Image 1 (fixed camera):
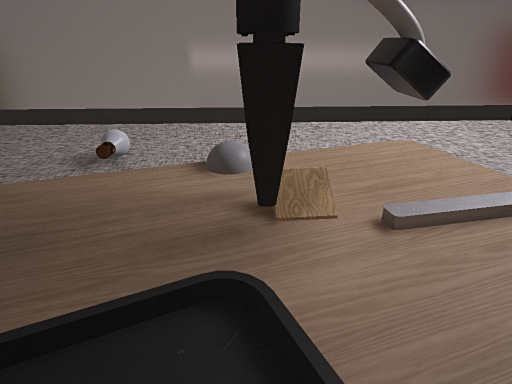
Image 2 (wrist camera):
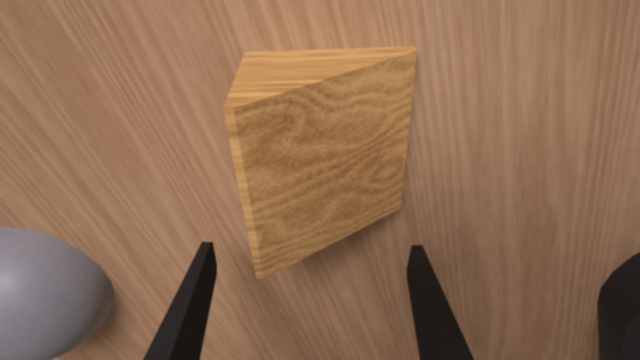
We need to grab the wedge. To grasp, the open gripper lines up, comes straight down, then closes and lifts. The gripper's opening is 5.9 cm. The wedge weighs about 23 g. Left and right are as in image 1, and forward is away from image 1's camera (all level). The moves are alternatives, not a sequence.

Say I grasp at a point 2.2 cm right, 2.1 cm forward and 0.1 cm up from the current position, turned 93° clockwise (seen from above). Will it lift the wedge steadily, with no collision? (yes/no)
no

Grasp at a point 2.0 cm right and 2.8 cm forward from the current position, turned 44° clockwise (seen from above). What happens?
It slips out as the fingers close.

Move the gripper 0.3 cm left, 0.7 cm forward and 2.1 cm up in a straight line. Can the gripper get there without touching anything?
Yes

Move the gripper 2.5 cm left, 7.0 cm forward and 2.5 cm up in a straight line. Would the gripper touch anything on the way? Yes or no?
No

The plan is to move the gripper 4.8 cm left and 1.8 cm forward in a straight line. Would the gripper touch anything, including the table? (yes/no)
no
